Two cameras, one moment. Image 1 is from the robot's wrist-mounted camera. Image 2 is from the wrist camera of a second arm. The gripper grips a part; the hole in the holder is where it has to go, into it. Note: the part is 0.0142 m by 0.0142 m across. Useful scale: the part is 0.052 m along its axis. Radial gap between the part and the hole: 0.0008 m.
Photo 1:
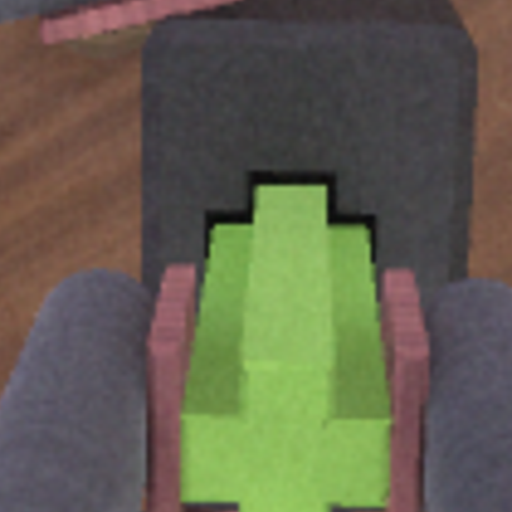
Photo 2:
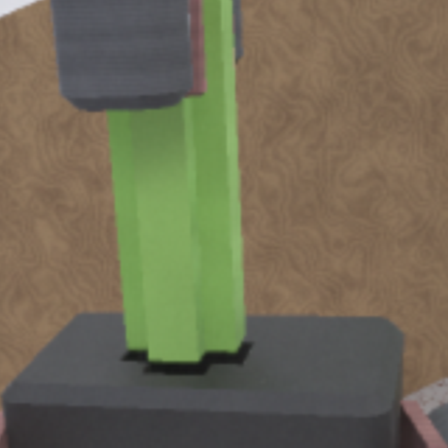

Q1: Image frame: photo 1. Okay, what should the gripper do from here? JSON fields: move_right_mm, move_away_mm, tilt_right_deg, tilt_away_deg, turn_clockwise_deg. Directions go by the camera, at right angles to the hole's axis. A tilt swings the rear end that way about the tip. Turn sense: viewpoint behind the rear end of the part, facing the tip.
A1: {"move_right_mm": 0.0, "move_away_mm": 0.0, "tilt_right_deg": 0, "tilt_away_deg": 0, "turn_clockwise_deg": 0}
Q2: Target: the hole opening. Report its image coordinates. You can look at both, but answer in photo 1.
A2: (290, 254)
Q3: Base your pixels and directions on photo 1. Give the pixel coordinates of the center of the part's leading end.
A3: (289, 257)
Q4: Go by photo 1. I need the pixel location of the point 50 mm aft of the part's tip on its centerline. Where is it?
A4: (285, 455)
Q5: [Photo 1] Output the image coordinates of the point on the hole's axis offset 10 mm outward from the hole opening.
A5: (289, 284)
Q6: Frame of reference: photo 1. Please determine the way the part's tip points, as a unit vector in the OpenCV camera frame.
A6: [0.04, -0.28, 0.96]
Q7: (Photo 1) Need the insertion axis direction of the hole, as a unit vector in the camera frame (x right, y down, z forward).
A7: [0.04, -0.28, 0.96]
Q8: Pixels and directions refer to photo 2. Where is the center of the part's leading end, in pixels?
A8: (187, 344)
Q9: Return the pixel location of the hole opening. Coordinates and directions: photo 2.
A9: (187, 351)
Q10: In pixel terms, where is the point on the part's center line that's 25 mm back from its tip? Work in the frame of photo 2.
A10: (174, 149)
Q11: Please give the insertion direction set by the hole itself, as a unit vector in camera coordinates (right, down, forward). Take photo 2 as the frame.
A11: [0.07, 0.92, 0.39]
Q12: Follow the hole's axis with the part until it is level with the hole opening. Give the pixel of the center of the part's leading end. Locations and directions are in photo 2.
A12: (187, 351)
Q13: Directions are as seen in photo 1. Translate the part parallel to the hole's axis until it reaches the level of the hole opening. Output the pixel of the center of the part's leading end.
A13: (290, 254)
